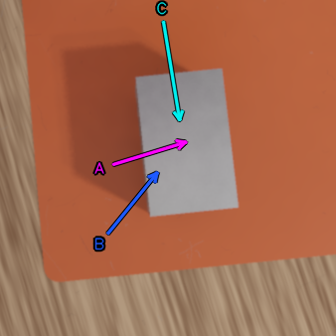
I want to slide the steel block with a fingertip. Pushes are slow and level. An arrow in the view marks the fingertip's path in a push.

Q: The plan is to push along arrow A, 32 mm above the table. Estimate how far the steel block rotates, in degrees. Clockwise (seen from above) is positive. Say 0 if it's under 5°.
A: 0
